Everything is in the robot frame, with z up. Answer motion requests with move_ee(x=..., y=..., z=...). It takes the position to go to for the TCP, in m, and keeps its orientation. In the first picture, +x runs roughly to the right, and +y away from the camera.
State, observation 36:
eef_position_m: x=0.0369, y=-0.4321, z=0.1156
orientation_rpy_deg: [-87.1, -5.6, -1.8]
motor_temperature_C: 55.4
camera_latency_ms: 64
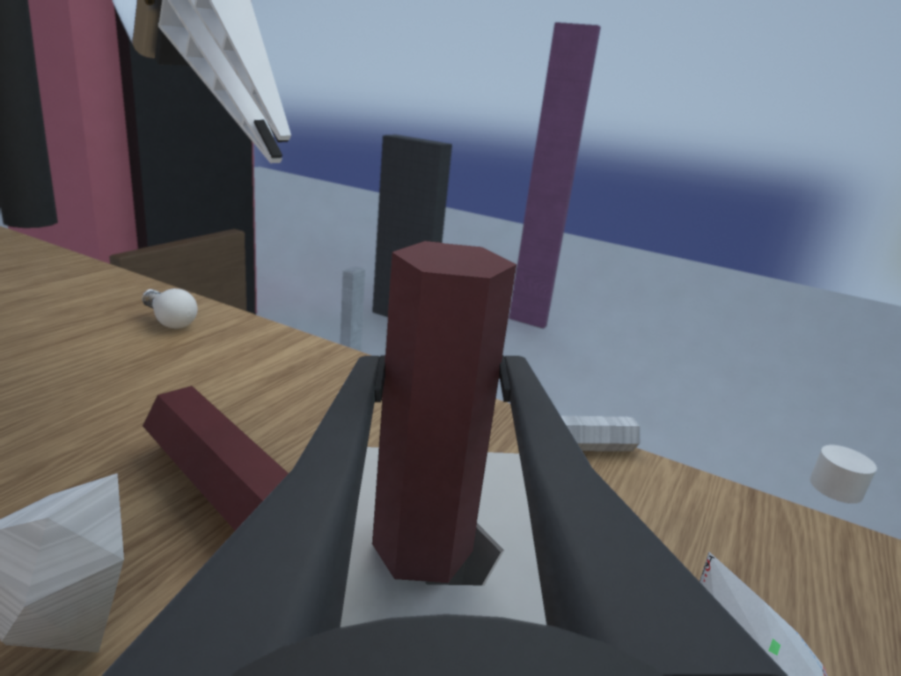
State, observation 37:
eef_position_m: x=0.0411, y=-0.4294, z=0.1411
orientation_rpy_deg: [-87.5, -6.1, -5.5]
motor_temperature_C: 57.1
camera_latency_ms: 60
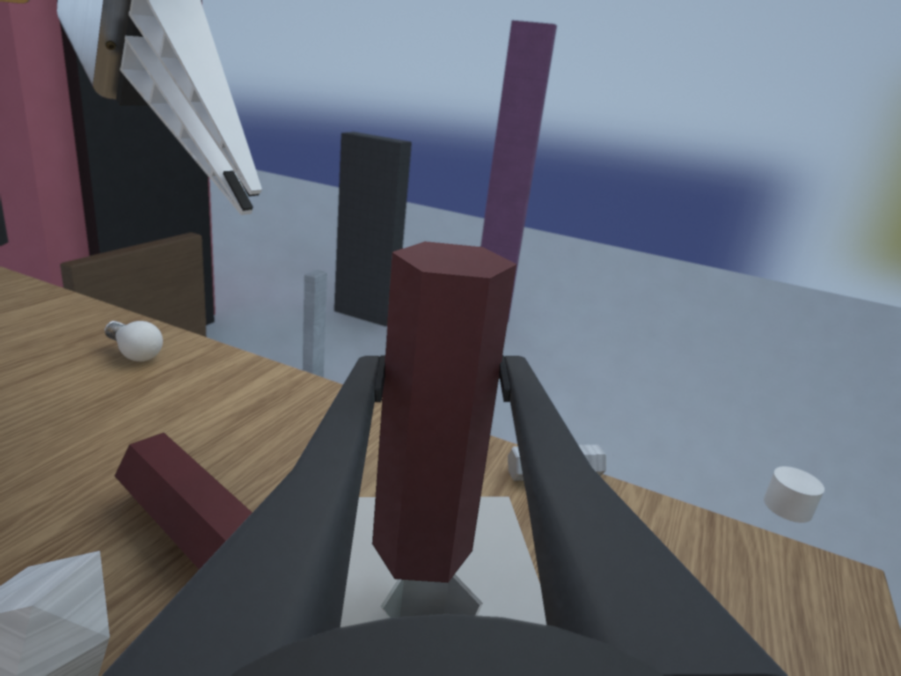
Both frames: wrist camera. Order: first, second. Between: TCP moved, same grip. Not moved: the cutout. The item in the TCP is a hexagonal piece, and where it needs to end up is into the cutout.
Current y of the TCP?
-0.4294
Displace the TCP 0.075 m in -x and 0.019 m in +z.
move_ee(x=-0.0339, y=-0.4294, z=0.1601)
